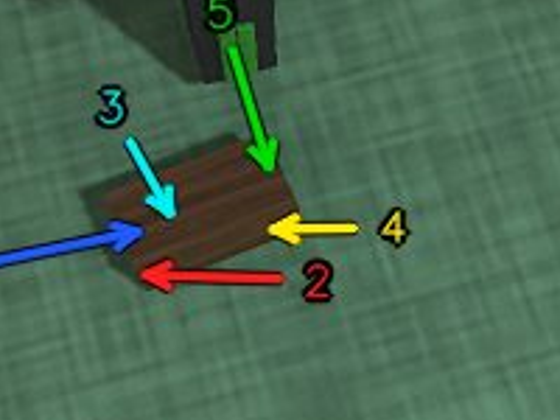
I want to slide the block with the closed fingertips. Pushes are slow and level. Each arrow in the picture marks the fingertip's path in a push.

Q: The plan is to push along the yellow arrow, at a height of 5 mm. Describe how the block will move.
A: It slides along with almost no turn.
